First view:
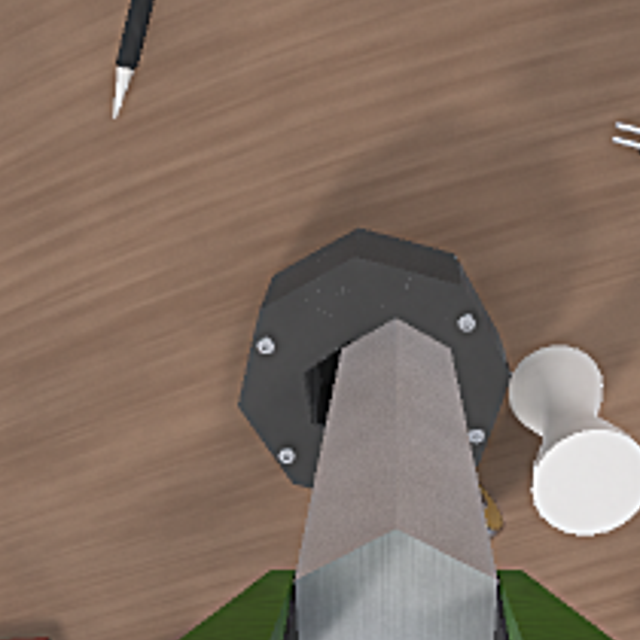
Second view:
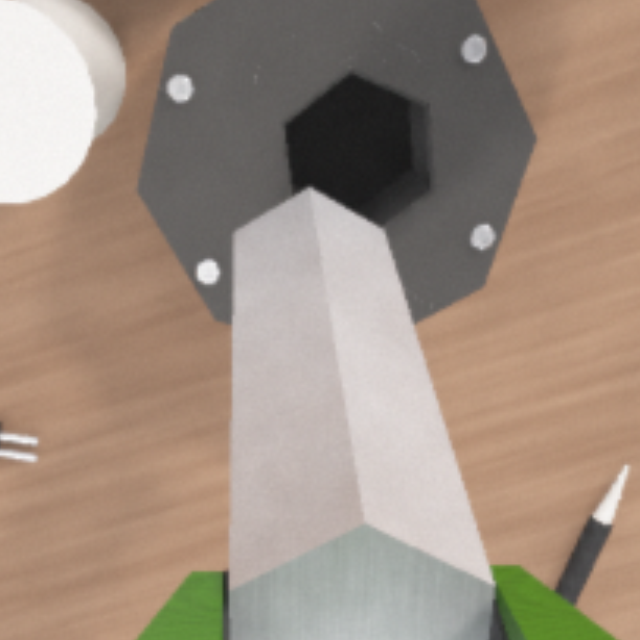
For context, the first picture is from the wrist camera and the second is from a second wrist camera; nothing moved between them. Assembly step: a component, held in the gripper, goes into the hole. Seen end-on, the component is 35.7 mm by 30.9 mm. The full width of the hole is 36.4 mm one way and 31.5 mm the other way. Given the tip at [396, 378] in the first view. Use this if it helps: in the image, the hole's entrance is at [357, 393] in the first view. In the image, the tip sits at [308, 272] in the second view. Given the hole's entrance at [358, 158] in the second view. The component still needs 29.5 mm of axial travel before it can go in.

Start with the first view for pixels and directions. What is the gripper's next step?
Tilt the component's back end 6° away from the viewer, pivoting on its tip. Turn it 7° anticlockwise, as seen from its back end. Shift the component 11.7 mm to the left and 19.0 mm away from the viewer. Then guide it straight in.
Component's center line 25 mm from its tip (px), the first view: [396, 406]
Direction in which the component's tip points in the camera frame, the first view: [0.00, -0.42, 0.91]
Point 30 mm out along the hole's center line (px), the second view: [369, 181]
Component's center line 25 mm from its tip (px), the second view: [314, 317]
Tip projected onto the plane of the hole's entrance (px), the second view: [303, 242]
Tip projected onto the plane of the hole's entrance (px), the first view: [395, 340]
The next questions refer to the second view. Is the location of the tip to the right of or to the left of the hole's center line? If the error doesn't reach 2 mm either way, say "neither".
Left
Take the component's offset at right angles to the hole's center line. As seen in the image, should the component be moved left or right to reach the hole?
Right
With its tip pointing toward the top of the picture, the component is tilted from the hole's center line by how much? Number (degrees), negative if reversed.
6
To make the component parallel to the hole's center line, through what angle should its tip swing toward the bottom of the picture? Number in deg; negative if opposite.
6
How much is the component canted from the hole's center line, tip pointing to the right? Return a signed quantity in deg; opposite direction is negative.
-1
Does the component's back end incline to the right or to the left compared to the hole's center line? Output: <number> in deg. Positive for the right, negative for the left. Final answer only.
1
